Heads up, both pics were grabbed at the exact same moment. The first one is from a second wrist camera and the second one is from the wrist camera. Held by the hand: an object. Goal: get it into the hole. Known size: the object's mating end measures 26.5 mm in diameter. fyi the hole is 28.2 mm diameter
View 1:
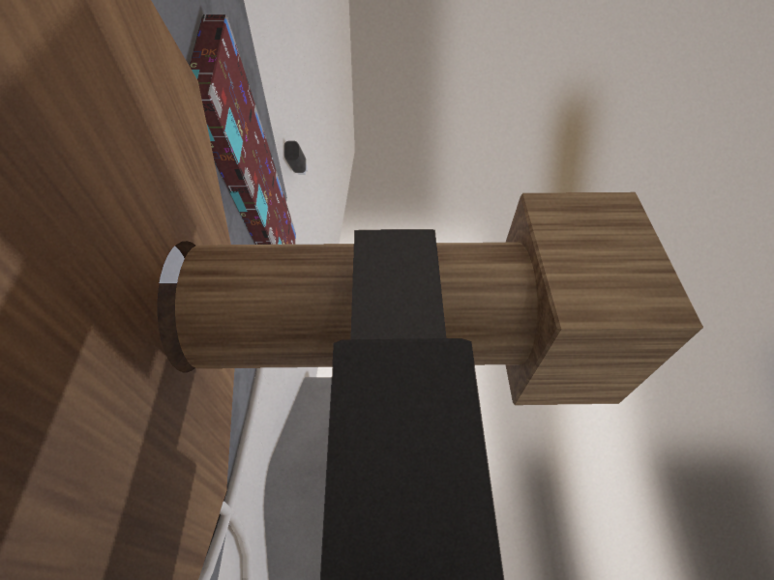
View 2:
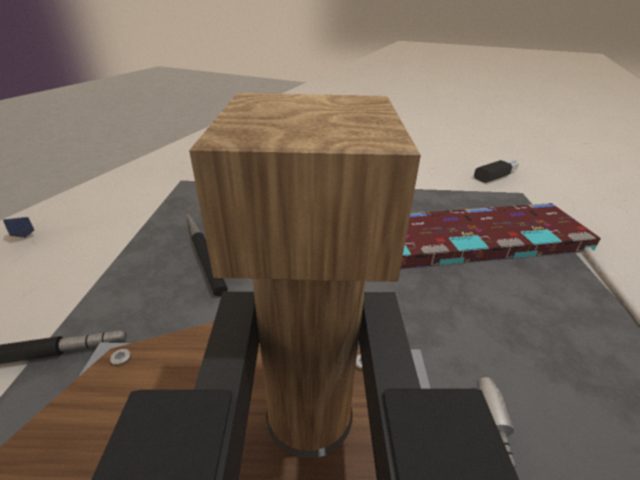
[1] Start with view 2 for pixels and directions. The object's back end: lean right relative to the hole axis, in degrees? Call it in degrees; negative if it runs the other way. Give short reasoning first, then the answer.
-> Leading end at (309,408)
50 mm back along its center line: (309,292)
If it were straight, that would be at (309,292)
The difference has a component of 0.0 px left
At about 4.09 px/mm, that's 0.0 / 4.09 = 0.0 mm
Its back end leans asin(0.0 / 50) = 0° that way
Final answer: 0
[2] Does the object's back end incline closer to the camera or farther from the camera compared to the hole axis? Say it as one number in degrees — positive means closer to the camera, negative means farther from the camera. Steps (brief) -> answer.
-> If it were straight, the object would be seen about 31° from end-on
It's seen about 31° from end-on
Its back end leans 31 - 31 = 0°
Final answer: 0
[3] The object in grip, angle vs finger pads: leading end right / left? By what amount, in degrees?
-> 0°
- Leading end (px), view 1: (203,306)
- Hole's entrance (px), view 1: (189,306)
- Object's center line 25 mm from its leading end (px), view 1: (319,305)
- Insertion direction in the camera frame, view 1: [-1.00, 0.01, -0.01]
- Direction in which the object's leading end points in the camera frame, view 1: [-1.00, 0.01, -0.01]
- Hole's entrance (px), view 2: (309,412)
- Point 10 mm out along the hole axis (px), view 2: (309,394)
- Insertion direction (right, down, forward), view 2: [-0.02, 0.82, 0.57]
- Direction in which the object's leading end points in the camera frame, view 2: [-0.02, 0.82, 0.57]
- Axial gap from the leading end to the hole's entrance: 3.0 mm
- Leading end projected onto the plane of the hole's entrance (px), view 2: (309,413)
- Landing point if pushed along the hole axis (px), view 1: (189,306)
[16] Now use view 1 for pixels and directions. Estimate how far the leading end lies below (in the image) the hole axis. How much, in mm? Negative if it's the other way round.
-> 0.1
